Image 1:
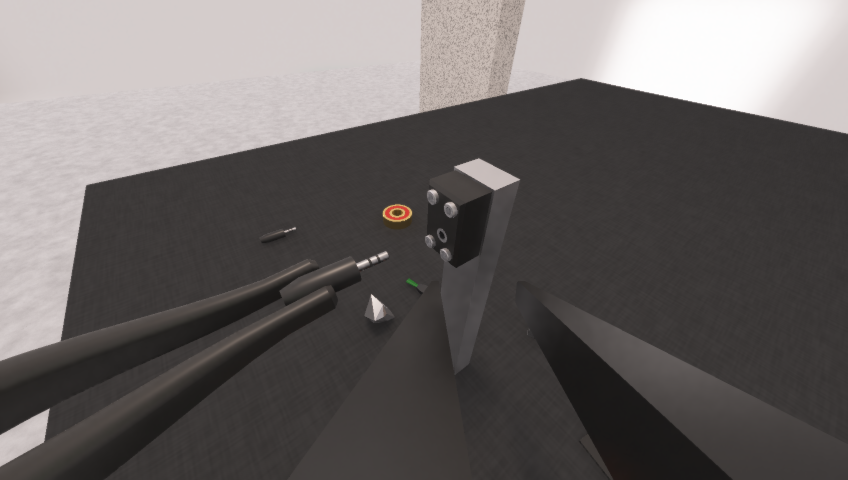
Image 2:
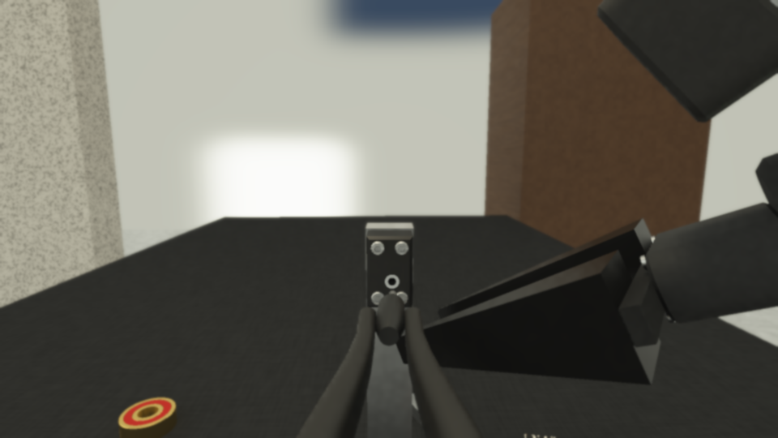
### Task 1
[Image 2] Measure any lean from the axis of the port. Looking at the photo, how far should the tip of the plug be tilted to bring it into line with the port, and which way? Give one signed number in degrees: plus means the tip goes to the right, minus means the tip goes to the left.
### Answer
-2°
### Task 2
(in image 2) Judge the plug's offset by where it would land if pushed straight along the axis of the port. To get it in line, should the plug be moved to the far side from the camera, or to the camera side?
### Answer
To the far side from the camera, 3.5 mm.
